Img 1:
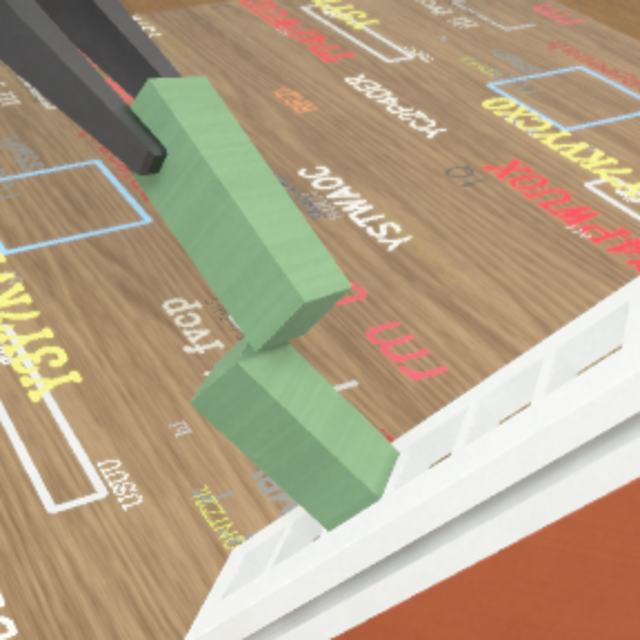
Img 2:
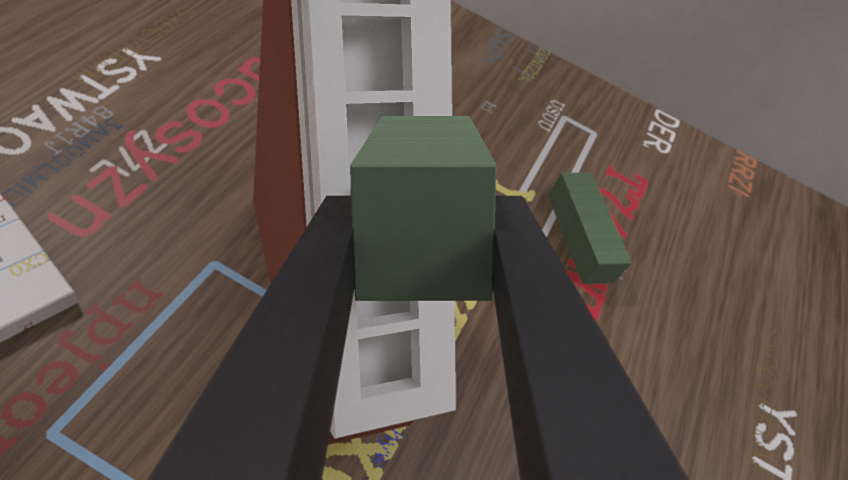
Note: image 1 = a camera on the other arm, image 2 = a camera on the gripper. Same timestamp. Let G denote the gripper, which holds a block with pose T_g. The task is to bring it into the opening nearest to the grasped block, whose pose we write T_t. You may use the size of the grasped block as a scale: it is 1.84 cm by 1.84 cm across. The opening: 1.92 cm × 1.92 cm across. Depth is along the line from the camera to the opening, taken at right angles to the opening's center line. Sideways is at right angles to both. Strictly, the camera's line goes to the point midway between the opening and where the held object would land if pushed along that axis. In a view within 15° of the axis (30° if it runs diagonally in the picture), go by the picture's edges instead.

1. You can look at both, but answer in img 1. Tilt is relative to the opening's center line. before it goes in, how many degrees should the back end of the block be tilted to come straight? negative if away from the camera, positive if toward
+21°
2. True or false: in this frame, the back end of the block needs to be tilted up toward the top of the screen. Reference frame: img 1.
False
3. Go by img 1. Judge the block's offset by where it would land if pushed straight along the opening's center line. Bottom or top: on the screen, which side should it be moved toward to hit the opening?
bottom
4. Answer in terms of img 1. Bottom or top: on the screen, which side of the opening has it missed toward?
top
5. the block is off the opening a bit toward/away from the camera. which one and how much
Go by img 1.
away, 4.1 mm
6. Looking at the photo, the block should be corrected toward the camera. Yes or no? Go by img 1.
Yes
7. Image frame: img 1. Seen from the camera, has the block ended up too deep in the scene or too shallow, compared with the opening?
Too deep
